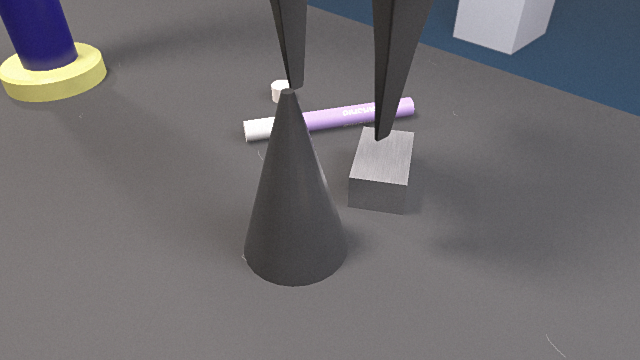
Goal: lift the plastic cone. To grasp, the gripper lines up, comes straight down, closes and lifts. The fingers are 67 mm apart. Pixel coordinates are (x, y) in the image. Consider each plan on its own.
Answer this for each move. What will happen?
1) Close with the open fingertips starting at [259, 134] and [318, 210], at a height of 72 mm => A finger catches its edge, and pushes it aside.
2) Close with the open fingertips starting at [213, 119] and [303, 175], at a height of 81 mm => The fingers miss it, and close on air.
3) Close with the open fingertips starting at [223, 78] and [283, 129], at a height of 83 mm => A finger hits the plastic cone on the way in.
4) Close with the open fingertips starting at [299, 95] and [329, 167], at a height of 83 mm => It slips out as the fingers close.
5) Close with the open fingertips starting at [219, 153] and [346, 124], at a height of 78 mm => It's held firmly, and lifts cleanly.
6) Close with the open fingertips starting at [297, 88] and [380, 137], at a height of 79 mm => The fingers miss it, and close on air.
